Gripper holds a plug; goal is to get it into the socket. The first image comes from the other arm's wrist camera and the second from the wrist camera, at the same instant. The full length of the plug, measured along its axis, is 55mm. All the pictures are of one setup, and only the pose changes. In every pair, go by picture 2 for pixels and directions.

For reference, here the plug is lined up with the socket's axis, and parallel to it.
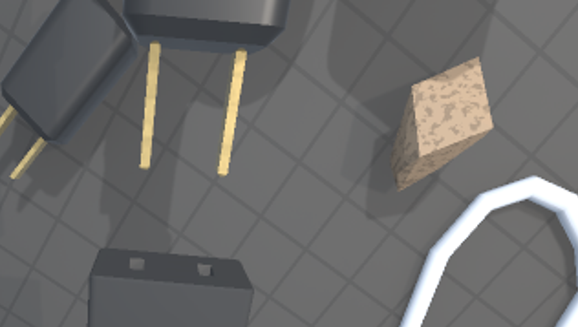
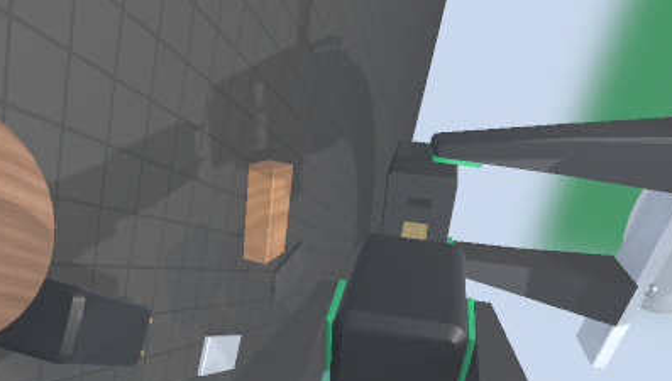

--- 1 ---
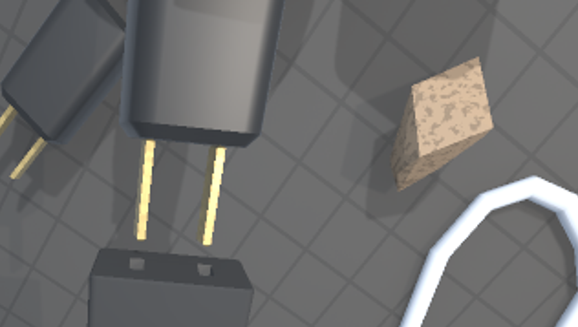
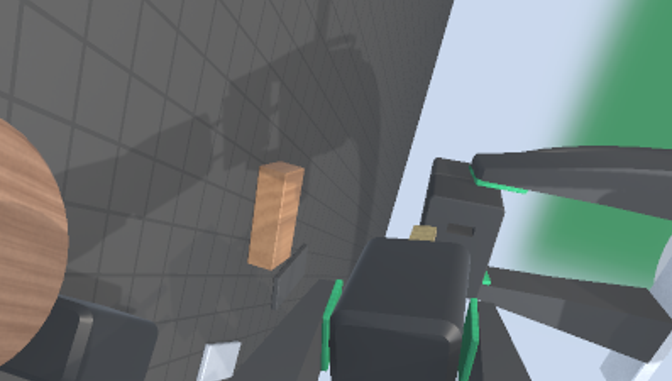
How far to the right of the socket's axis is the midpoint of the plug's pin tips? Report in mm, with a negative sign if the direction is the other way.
-9

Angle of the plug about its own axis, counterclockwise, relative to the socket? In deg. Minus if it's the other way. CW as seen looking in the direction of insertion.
8
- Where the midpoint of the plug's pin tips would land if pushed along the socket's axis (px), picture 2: (424, 246)

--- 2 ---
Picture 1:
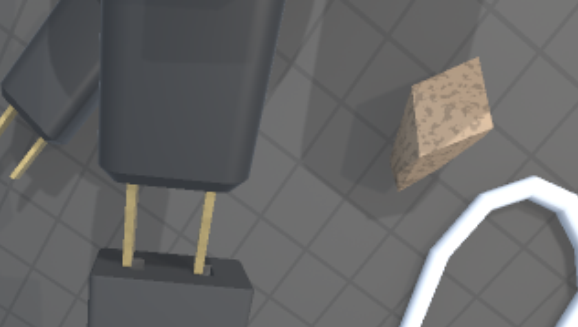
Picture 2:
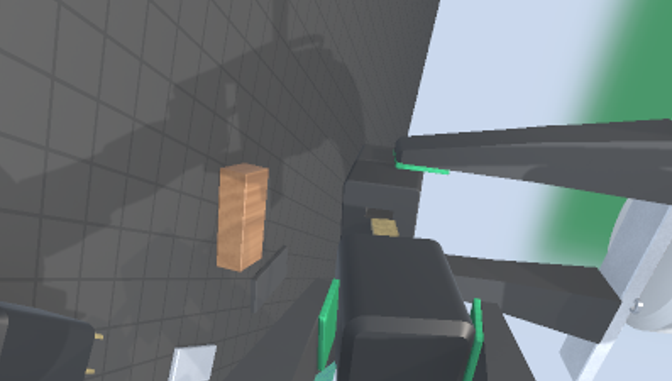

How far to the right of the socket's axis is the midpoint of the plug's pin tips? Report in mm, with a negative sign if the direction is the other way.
1

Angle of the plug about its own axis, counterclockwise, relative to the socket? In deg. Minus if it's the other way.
-2
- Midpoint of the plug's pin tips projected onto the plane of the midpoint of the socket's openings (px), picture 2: (379, 242)

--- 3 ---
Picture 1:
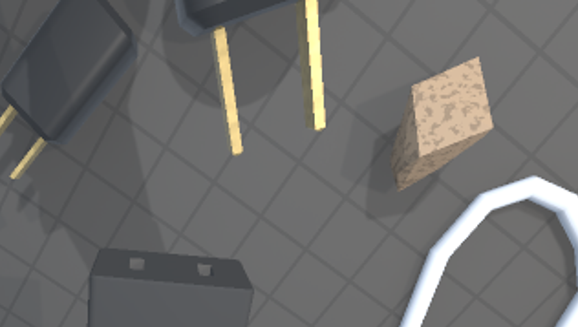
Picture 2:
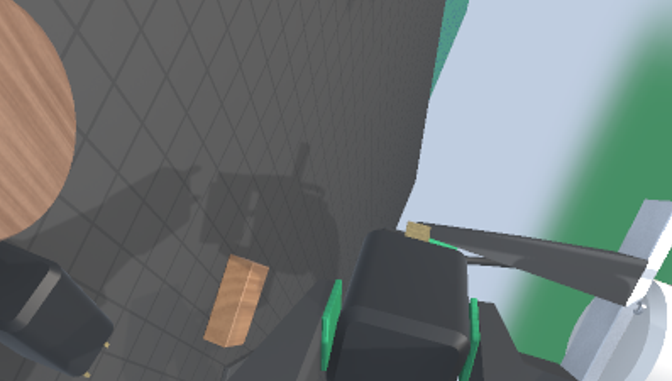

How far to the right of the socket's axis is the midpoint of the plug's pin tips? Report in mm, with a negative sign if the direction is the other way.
4

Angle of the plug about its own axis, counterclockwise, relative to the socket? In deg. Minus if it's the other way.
1
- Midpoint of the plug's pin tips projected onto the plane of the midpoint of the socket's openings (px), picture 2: (411, 240)

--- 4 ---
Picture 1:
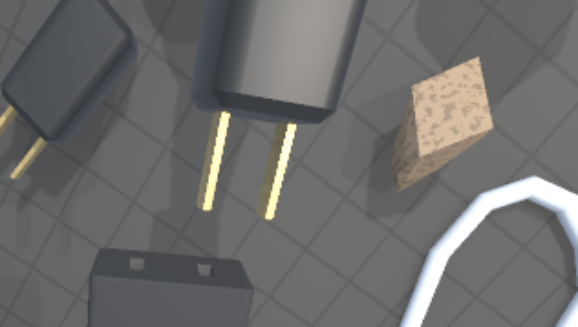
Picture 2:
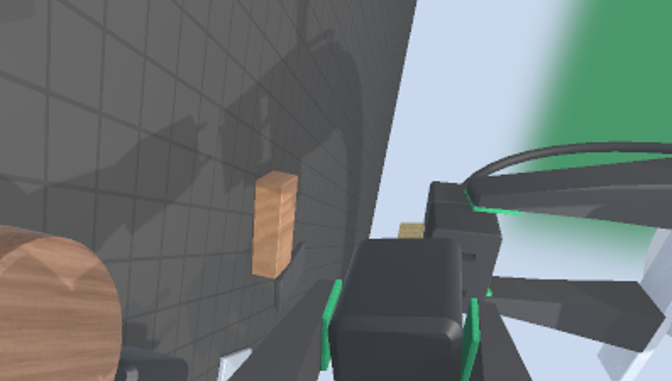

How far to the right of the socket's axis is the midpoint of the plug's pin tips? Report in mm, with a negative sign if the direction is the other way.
-13

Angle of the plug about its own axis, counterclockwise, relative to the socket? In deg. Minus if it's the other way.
8
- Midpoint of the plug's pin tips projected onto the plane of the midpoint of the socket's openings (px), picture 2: (412, 234)

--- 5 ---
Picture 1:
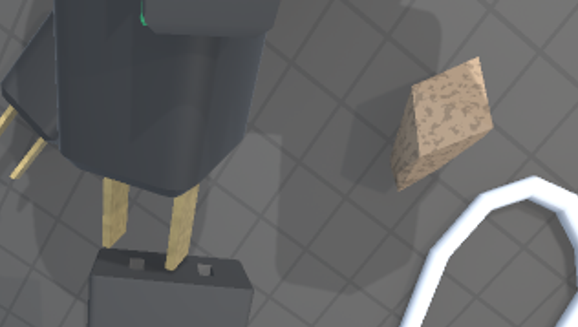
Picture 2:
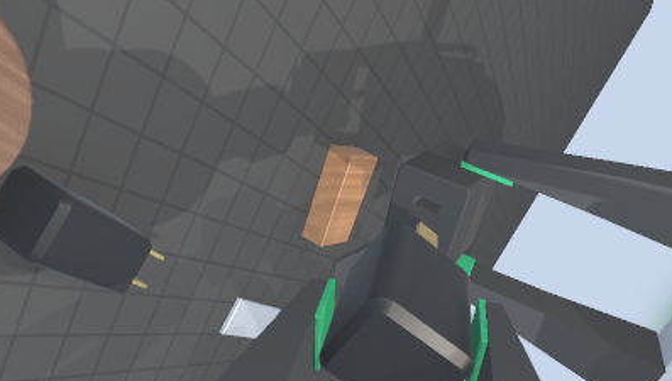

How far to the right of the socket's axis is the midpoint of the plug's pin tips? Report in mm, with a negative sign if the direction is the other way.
-1

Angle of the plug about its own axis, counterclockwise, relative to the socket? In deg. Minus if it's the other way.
-24
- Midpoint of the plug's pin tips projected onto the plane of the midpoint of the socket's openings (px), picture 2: (415, 244)
